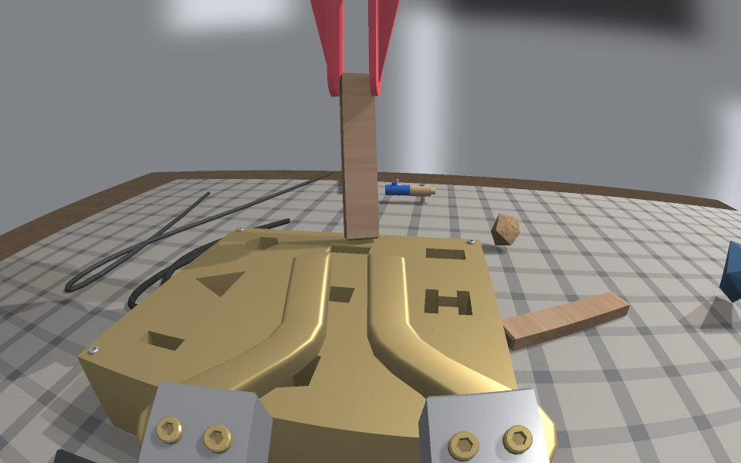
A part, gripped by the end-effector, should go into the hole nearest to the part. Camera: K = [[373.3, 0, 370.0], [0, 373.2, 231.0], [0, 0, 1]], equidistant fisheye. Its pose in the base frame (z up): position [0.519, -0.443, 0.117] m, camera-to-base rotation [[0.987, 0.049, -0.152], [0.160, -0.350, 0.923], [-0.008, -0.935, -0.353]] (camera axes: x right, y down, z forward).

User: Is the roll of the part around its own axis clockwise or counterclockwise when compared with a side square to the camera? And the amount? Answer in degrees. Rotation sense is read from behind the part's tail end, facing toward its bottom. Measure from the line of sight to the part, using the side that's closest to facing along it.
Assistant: Counterclockwise, 14 deg
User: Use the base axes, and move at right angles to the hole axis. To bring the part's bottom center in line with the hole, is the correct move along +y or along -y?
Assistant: -y
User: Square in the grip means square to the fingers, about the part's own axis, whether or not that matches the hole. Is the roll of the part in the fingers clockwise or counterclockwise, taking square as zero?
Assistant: Counterclockwise
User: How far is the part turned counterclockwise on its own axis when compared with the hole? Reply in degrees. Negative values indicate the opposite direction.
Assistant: 25
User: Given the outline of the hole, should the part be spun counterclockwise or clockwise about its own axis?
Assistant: Clockwise
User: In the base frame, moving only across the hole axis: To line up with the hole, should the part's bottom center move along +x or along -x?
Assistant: -x
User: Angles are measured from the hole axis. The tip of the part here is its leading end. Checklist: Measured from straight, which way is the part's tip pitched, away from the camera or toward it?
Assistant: The tip is pitched 14° toward the camera.
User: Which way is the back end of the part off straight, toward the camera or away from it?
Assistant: Away from the camera, by 14°.
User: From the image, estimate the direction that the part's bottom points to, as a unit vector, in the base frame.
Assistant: [0.06, -0.23, -0.97]
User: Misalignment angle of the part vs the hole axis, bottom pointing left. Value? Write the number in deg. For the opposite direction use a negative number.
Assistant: -1
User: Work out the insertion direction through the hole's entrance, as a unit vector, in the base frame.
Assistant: [0.00, 0.00, -1.00]
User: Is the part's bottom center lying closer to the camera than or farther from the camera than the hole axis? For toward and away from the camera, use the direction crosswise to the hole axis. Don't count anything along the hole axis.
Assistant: Farther
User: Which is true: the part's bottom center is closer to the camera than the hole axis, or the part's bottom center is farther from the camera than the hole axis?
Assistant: Farther
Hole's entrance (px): [349, 248]
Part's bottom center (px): [361, 239]
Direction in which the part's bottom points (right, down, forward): [0.03, 0.99, 0.12]
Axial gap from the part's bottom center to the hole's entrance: 1.6 mm
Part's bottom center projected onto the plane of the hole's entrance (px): [361, 241]
